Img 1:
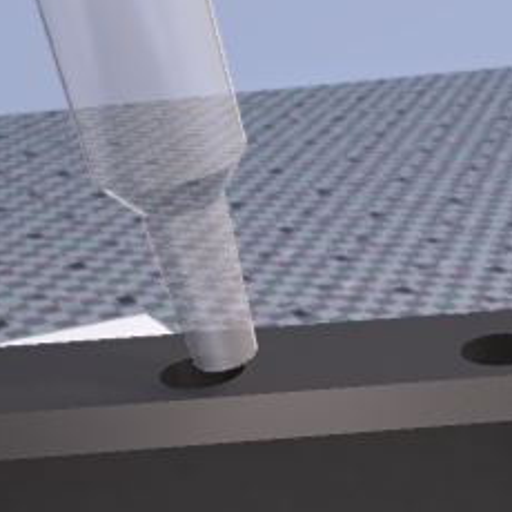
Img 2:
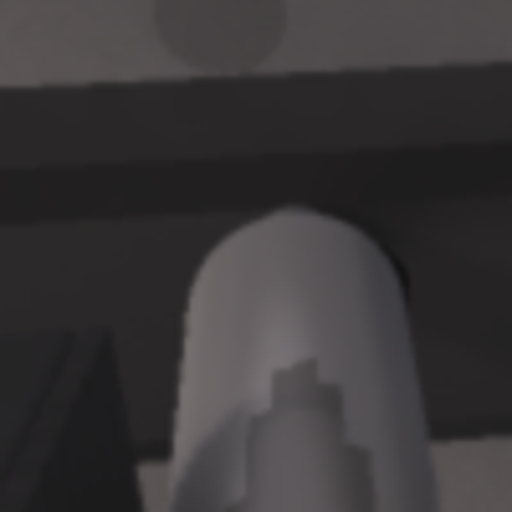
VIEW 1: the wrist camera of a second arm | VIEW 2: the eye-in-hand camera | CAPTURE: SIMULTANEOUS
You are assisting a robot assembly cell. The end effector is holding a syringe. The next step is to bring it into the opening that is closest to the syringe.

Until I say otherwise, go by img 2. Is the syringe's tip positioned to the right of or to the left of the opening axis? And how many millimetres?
Left, 3.5 mm

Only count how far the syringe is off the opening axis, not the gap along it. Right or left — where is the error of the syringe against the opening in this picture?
Left

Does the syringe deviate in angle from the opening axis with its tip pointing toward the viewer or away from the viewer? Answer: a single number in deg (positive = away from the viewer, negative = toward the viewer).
8.6

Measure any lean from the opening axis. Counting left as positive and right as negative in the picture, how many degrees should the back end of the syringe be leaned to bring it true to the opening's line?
3.6°

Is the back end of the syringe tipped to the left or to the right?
right

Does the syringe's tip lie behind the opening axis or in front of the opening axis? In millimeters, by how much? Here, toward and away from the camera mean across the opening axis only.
In front, 2.9 mm

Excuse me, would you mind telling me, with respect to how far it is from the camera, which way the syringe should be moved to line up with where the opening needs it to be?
Farther from the camera
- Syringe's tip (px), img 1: [225, 354]
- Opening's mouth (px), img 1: [202, 371]
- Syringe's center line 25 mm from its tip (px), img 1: [131, 26]
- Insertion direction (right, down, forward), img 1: [0.04, 0.94, 0.33]
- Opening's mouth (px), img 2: [351, 289]
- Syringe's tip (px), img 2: [294, 248]
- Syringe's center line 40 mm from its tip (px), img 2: [302, 448]
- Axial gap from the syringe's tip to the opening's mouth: 2.8 mm
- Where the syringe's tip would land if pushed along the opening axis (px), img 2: [298, 231]
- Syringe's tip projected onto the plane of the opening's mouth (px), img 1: [230, 388]

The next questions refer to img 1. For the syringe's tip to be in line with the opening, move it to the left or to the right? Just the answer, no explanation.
Left

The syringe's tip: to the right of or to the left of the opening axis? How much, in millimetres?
Right, 1.8 mm

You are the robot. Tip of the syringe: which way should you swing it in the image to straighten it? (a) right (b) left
b

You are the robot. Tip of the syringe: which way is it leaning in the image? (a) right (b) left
a

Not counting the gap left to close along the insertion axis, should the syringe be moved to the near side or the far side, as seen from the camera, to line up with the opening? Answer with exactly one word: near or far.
far

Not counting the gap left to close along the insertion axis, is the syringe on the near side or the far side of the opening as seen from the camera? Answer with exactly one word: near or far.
near
